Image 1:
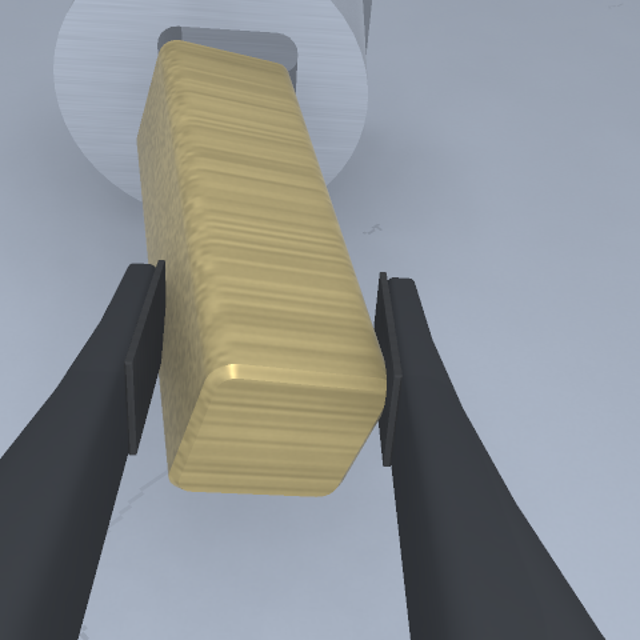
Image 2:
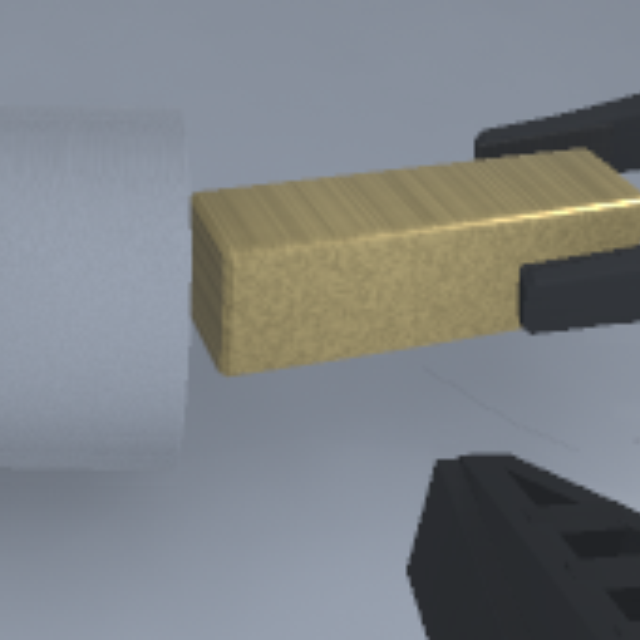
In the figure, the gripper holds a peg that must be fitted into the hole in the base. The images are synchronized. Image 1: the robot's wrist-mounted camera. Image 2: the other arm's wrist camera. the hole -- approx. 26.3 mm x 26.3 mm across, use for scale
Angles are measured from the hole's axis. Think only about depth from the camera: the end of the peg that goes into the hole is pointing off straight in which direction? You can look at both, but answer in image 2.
Toward the camera
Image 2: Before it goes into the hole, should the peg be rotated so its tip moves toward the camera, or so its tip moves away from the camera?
It should be rotated so its tip moves away from the camera.
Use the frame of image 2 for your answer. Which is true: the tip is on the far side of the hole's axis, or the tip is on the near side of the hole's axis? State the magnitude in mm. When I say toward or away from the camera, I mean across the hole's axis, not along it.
1.6 mm to the near side
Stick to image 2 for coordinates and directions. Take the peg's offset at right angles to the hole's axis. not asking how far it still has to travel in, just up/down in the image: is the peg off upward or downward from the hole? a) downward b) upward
a
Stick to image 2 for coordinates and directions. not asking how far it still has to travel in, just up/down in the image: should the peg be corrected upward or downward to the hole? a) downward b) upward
b
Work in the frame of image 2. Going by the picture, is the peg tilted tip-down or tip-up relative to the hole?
tip-down
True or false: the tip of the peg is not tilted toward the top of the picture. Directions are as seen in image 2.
True
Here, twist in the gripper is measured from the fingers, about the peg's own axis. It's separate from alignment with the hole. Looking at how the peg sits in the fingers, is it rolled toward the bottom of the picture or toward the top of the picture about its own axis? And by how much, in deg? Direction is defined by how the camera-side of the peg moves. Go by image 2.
16 degrees up
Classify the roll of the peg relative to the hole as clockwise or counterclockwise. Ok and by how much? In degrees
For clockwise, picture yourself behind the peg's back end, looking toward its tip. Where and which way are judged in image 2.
16 degrees clockwise
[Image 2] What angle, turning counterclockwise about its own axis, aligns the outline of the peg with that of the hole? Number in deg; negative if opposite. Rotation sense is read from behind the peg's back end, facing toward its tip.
16
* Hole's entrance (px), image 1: [228, 93]
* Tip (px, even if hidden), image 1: [211, 106]
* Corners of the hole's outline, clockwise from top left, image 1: [156, 24], [298, 34], [292, 154], [163, 146]
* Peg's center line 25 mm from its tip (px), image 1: [227, 184]
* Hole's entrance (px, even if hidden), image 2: [174, 270]
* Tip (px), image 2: [203, 284]
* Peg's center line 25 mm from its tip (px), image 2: [341, 265]
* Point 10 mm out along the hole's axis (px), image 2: [233, 271]
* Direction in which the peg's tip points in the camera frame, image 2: [-0.99, 0.12, -0.11]
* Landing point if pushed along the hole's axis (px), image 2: [175, 283]
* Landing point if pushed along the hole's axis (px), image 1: [213, 93]
